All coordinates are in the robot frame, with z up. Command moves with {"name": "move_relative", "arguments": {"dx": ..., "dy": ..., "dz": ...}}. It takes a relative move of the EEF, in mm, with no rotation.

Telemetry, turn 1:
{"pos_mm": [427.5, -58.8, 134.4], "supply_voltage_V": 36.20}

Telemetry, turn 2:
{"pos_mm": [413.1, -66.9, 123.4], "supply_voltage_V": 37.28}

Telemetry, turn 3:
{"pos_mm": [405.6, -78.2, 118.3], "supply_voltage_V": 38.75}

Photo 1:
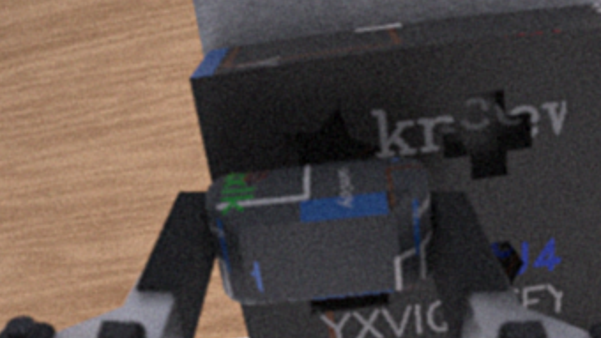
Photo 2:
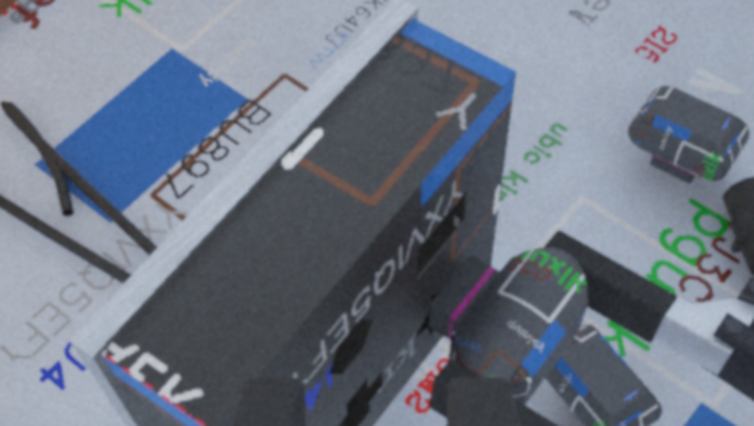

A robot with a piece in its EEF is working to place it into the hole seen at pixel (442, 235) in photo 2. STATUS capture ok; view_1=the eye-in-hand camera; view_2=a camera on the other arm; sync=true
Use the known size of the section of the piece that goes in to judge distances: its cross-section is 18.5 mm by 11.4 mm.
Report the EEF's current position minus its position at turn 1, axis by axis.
[-21.9, -19.4, -16.1]
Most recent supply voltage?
38.75 V
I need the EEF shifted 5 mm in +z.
{"name": "move_relative", "arguments": {"dx": 0.0, "dy": 0.0, "dz": 5.0}}
